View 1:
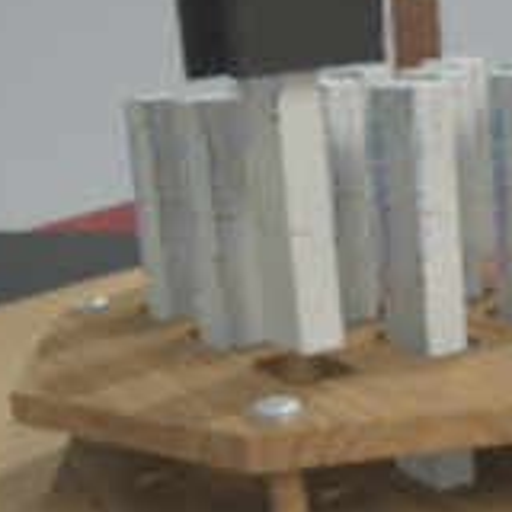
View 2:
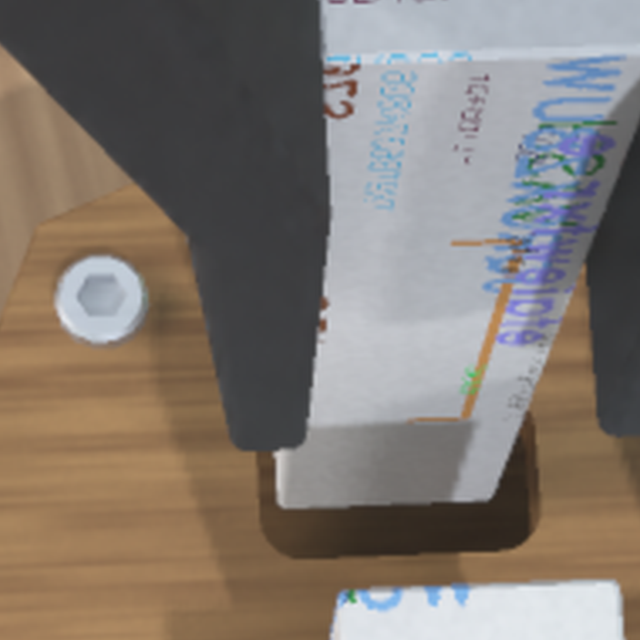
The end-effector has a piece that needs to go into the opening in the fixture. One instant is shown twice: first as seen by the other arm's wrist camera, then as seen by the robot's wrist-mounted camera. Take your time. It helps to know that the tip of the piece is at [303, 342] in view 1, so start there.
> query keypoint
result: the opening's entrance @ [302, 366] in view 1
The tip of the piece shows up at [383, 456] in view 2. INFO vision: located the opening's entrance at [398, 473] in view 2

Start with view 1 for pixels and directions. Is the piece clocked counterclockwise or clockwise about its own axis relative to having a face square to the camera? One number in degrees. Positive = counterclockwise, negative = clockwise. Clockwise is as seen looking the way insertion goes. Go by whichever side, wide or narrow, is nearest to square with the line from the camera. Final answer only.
23
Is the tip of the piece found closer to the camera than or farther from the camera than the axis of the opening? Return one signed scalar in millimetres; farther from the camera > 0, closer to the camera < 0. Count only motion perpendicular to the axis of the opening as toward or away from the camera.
-1.2
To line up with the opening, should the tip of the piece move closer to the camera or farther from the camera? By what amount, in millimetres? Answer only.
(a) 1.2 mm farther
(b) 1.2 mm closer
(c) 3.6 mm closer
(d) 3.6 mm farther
a
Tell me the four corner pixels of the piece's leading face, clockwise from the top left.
[264, 338], [303, 329], [344, 346], [303, 356]
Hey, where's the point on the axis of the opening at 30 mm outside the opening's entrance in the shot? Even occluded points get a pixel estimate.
[283, 180]
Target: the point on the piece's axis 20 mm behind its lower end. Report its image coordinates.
[290, 217]
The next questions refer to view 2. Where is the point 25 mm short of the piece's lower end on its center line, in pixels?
[411, 329]
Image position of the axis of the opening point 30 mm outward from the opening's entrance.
[435, 324]
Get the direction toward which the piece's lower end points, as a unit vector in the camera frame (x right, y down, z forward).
[-0.04, 0.17, 0.98]
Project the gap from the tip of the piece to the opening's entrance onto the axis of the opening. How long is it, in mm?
4.3 mm
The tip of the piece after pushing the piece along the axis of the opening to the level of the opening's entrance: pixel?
[378, 474]
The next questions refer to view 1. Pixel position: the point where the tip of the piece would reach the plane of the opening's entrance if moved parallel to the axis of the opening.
[306, 368]
